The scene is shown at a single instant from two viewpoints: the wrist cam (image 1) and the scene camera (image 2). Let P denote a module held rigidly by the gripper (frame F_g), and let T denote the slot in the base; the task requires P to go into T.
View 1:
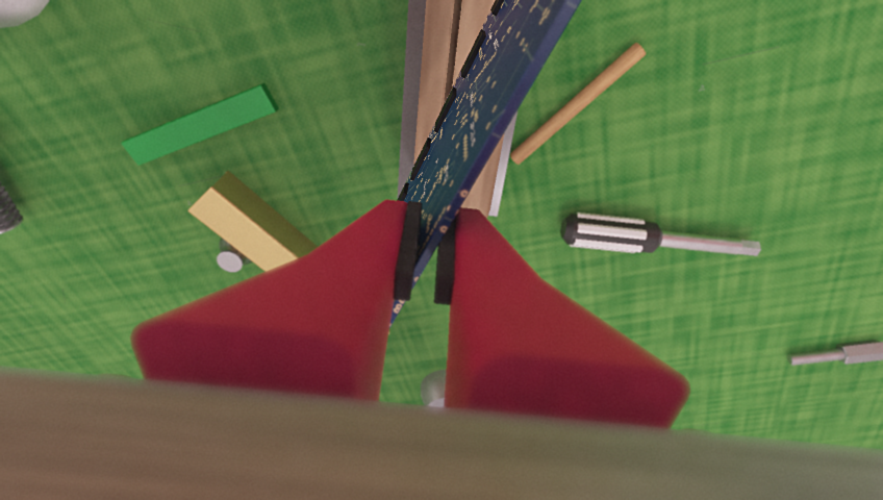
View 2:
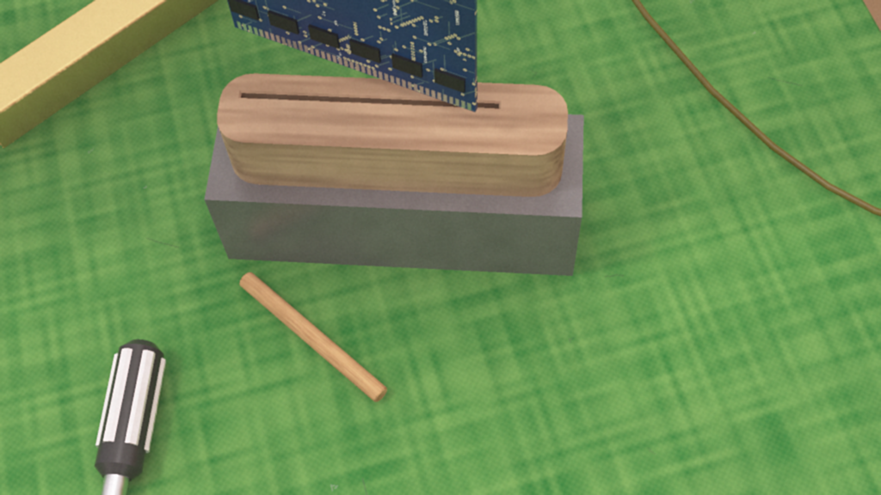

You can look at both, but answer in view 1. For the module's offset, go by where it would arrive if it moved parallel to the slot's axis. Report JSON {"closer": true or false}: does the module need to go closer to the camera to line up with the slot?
{"closer": true}
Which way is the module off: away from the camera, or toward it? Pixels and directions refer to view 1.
away
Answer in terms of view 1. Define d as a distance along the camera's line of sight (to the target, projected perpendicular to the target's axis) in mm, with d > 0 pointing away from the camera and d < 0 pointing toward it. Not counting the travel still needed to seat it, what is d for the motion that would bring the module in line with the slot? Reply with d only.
-3.8
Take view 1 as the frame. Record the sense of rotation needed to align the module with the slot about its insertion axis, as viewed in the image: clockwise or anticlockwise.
anticlockwise
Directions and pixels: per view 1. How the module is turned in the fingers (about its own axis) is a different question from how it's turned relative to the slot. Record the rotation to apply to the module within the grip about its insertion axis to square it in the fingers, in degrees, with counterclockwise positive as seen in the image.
+20°
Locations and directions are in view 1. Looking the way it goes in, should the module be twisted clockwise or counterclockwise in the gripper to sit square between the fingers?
It should be twisted counterclockwise in the gripper.
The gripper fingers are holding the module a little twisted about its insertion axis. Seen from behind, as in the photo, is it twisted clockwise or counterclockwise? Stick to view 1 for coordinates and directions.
Clockwise
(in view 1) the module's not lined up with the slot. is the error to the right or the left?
to the left
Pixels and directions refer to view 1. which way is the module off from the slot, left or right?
left
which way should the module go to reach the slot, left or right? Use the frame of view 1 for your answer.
right
